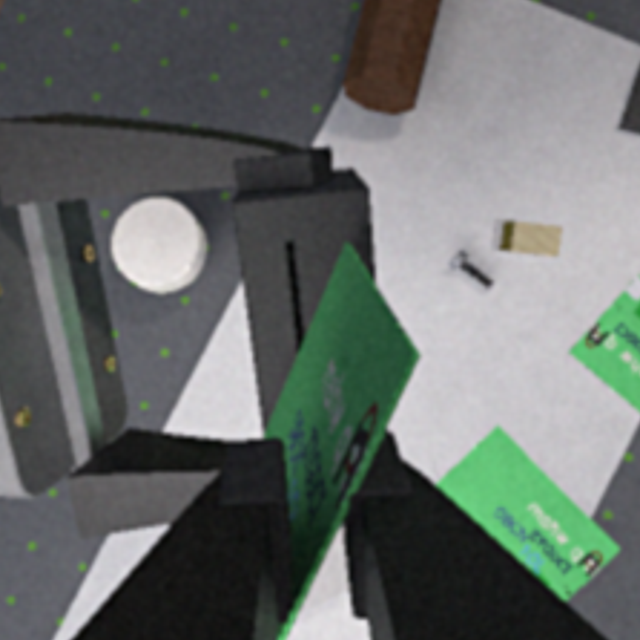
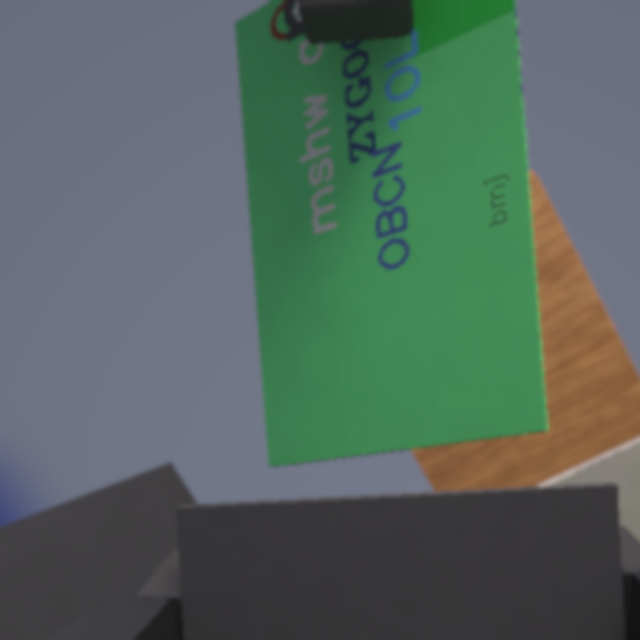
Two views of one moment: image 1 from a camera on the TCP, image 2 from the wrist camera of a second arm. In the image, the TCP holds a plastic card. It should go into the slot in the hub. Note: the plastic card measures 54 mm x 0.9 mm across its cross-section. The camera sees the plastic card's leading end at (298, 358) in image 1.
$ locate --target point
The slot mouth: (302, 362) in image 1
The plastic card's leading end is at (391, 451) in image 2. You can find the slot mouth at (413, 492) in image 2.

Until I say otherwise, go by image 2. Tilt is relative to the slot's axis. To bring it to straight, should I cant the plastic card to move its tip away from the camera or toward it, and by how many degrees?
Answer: Tip away from the camera, 2°
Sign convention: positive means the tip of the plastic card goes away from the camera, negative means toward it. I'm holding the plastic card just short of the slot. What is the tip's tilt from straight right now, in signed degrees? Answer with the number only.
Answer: -2
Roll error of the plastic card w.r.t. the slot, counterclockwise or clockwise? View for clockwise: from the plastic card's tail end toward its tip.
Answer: Clockwise
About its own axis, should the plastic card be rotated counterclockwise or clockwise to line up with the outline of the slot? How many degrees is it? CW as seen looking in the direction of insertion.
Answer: Counterclockwise, 29°
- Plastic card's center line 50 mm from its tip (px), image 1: (308, 443)
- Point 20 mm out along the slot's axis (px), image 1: (304, 392)
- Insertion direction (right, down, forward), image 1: [-0.03, -0.36, 0.93]
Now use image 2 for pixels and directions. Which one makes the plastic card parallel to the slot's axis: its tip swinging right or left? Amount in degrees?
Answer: Left, 1°
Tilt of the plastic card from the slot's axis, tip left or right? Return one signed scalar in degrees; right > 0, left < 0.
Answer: 1
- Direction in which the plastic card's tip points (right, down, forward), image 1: [-0.06, -0.33, 0.94]
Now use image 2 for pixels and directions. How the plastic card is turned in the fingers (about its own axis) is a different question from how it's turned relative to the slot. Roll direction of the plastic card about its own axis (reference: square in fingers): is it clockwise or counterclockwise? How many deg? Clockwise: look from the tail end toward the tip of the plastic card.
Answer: Clockwise, 26°
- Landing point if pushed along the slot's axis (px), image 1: (298, 348)
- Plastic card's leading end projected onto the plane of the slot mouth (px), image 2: (394, 493)
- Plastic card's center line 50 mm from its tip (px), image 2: (369, 161)
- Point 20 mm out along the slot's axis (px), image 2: (407, 377)
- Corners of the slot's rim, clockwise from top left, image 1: (287, 247), (293, 247), (317, 466), (311, 466)
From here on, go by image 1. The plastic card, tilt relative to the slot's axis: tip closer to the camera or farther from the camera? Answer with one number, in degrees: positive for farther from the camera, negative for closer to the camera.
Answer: 1
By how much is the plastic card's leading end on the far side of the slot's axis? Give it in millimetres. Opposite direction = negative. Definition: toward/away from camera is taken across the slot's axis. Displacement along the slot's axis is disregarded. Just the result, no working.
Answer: -3.3
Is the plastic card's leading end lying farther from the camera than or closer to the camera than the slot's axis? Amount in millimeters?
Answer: Closer, 3.3 mm
